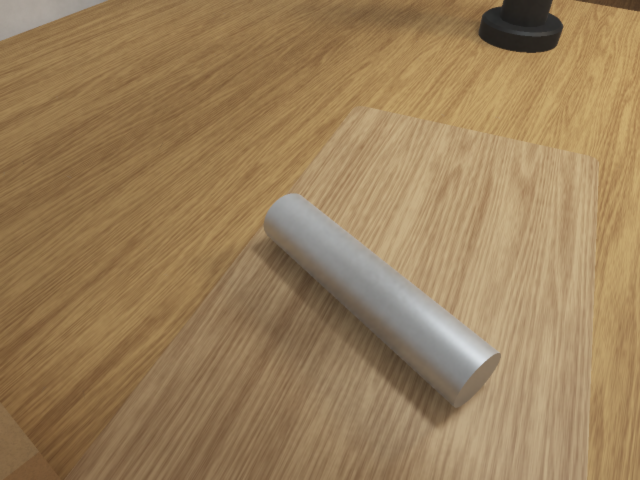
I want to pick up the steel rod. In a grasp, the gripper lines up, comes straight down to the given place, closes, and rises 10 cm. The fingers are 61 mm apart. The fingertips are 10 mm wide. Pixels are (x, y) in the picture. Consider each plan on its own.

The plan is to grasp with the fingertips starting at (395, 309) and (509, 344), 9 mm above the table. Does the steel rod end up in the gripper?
No

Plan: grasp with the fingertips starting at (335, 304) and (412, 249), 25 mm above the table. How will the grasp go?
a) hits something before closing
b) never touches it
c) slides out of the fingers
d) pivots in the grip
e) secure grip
c
